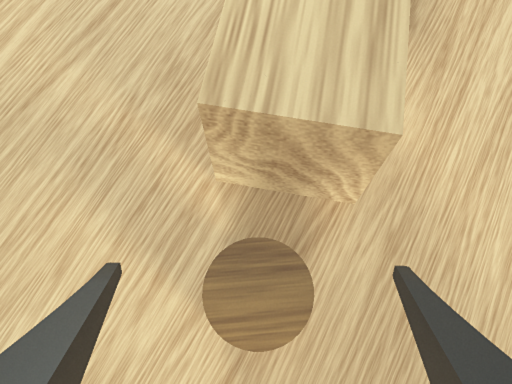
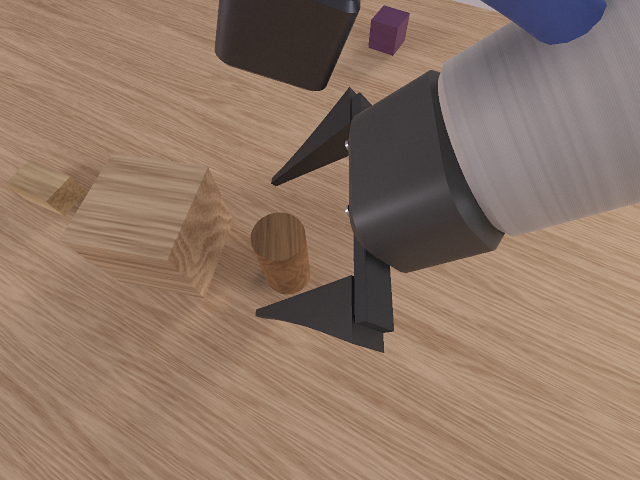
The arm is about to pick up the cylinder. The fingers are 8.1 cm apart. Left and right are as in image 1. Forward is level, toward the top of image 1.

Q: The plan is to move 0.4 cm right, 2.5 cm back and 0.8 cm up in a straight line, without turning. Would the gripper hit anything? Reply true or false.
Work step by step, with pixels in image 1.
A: Path of the gripper's tip: (257, 268) to (272, 362)
Height above the table: 4.8 cm to 5.6 cm
Nothing is in the way.
Answer: false
